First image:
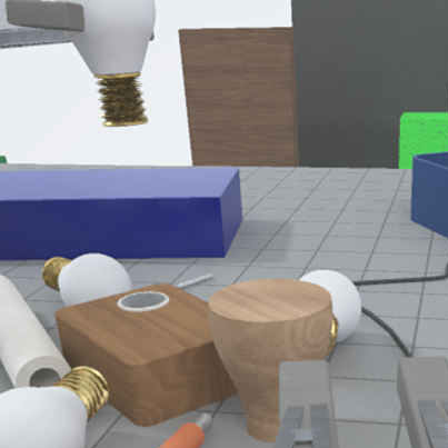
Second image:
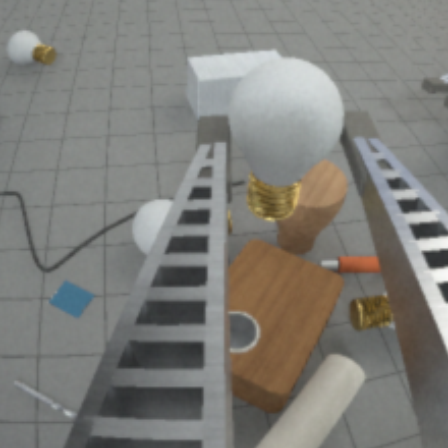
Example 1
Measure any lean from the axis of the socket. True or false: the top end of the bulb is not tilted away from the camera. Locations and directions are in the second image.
True

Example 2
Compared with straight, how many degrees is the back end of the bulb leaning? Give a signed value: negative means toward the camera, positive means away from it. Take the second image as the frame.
-2.0°

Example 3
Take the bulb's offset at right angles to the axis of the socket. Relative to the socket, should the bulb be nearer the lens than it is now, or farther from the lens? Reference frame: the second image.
Nearer

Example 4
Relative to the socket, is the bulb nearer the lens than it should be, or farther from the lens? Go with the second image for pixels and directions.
Farther

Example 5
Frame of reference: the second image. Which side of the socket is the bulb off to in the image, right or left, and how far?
Right, 6.1 mm
